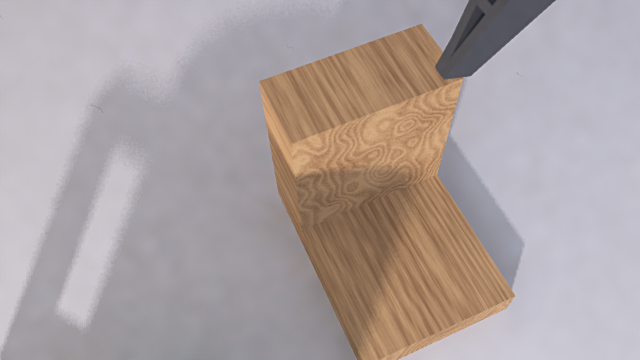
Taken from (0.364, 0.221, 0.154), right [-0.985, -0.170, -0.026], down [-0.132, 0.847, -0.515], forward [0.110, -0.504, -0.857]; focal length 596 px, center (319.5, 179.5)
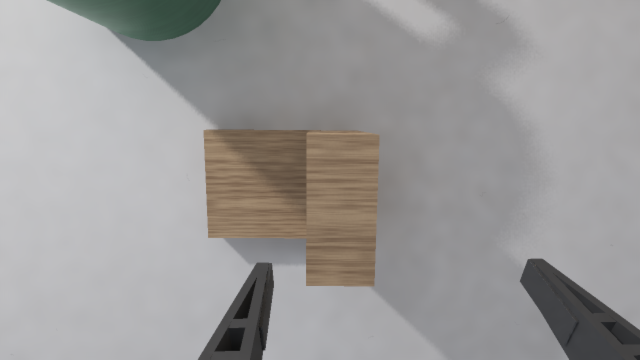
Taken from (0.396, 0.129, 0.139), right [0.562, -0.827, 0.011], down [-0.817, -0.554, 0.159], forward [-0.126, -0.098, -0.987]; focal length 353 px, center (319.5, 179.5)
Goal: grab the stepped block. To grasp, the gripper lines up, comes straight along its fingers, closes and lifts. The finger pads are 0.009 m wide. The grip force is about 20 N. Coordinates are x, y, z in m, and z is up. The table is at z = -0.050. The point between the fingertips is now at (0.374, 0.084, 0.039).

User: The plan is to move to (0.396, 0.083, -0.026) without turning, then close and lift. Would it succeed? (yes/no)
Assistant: no
